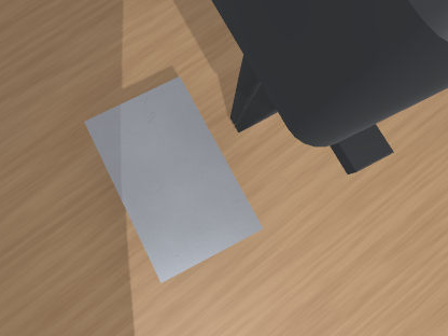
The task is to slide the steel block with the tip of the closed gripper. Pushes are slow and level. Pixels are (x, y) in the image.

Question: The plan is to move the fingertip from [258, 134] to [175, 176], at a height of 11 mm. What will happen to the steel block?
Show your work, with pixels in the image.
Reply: In the image, it goes mostly left.
The center of mass is at [171, 178].
The push's line passes through the center of mass.
Pushing left, through the center of mass, slides it with almost no turn.
Answer: It slides along with almost no turn.
